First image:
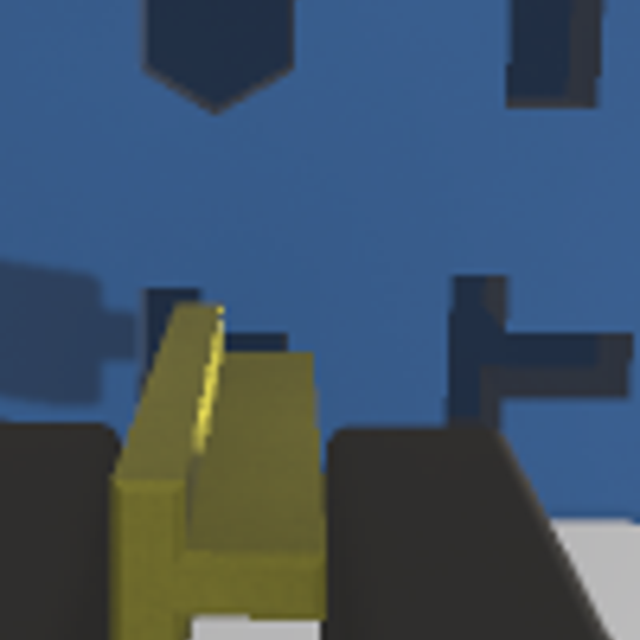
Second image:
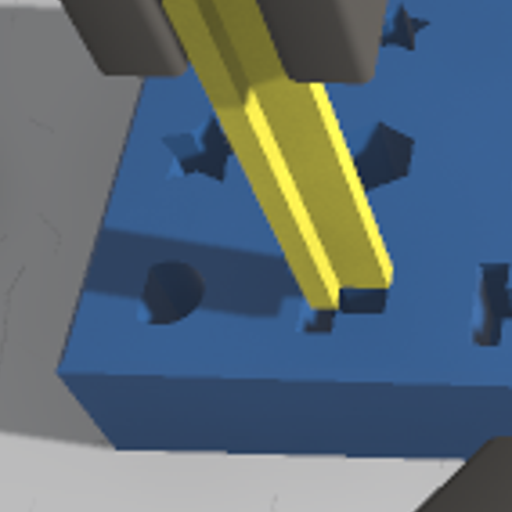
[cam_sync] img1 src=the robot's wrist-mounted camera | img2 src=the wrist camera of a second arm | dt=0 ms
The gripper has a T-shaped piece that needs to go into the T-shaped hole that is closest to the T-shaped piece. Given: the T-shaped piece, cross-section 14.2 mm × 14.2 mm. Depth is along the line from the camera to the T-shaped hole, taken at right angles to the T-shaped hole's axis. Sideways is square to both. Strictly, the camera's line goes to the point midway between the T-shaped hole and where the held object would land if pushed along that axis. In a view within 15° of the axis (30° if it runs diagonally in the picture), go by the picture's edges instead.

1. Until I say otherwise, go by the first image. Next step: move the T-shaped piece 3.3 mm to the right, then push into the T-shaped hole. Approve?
Not yet. That move goes the wrong way. Move the T-shaped piece 3.3 mm to the left. Then guide it straight in.
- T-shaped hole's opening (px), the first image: [212, 362]
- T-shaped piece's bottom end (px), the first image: [243, 371]
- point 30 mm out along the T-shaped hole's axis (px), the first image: [208, 420]
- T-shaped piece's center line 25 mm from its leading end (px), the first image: [237, 421]
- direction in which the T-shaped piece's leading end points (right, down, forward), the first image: [0.09, -0.22, 0.97]
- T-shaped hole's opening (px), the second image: [344, 298]
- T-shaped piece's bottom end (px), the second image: [354, 279]
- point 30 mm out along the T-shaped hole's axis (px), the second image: [305, 201]
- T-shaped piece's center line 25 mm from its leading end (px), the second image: [319, 197]
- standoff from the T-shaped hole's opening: 6.2 mm
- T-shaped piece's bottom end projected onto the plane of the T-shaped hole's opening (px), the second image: [361, 298]
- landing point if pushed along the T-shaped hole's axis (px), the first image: [243, 361]
